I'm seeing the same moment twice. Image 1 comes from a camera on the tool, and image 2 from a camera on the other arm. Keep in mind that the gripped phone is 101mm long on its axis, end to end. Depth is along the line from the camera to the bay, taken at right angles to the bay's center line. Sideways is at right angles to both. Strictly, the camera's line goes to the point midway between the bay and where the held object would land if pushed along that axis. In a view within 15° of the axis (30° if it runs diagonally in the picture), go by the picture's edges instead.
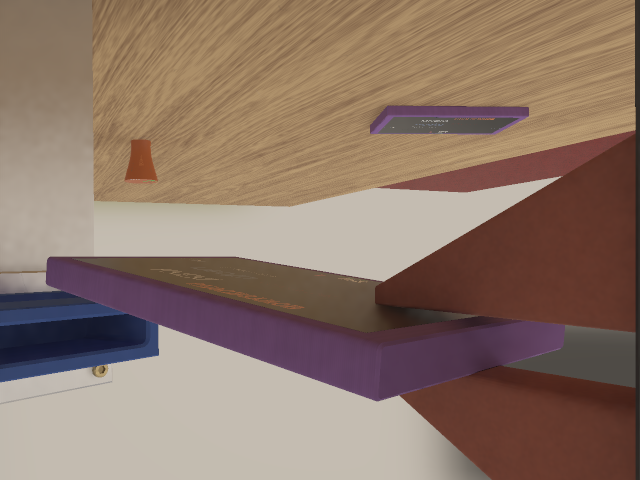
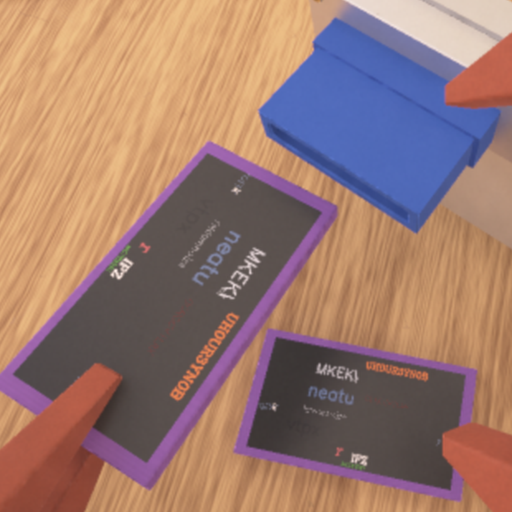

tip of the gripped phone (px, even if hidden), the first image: [151, 269]
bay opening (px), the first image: [49, 339]
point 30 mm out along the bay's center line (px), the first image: [120, 347]
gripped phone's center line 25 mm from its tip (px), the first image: [204, 281]
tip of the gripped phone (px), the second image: [272, 177]
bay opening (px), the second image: [336, 172]
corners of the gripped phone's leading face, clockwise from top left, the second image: [209, 140], [337, 206], [337, 214], [211, 150]
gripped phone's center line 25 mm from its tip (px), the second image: [231, 229]
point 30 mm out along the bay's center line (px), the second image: [279, 241]
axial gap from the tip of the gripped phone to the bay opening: 8.8 mm
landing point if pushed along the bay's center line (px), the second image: [287, 159]
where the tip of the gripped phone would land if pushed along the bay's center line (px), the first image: [132, 269]
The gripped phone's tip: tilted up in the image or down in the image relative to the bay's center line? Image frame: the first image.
up
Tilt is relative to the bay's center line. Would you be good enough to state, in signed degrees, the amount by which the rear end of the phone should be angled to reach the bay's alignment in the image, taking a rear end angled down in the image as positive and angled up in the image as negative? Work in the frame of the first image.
-8°
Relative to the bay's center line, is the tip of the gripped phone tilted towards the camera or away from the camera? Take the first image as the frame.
away
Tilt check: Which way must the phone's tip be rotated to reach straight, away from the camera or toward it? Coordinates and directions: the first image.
The tip must be rotated 6° toward the camera.
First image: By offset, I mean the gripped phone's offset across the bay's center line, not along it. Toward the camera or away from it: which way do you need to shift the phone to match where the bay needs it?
Toward
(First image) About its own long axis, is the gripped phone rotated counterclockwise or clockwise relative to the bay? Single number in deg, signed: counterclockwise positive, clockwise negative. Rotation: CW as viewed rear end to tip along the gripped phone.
0
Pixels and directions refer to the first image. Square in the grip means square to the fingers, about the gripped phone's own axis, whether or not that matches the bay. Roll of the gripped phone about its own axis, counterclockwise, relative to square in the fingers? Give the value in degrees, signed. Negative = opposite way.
0
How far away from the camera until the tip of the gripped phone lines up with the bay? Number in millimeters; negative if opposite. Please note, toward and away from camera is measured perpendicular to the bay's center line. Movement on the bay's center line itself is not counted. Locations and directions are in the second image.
-24.6
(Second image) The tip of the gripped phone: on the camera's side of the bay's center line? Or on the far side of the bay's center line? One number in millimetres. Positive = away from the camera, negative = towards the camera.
24.6
